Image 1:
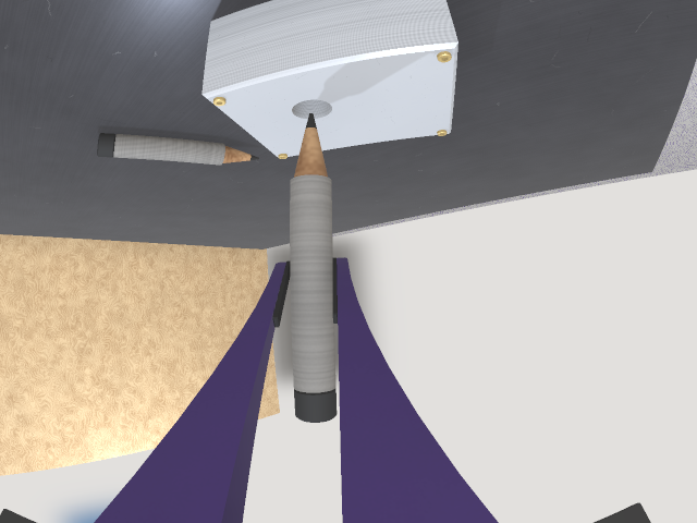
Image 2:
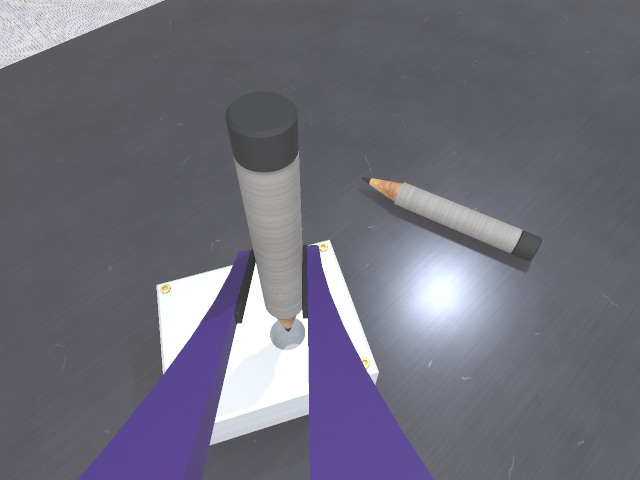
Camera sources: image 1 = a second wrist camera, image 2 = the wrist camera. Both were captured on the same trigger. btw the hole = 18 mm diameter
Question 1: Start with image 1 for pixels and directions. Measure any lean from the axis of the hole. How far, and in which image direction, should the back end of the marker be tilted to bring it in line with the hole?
3° to the right

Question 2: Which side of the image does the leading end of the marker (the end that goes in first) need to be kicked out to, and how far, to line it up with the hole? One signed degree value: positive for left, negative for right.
3°

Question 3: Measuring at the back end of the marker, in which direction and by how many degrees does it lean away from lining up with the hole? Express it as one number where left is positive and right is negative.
+3°

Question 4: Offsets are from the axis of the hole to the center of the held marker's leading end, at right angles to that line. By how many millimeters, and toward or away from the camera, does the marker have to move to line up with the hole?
1.0 mm toward the camera.

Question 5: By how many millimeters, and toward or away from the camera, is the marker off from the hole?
1.0 mm away from the camera.

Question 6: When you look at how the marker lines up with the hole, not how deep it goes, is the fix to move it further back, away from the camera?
No
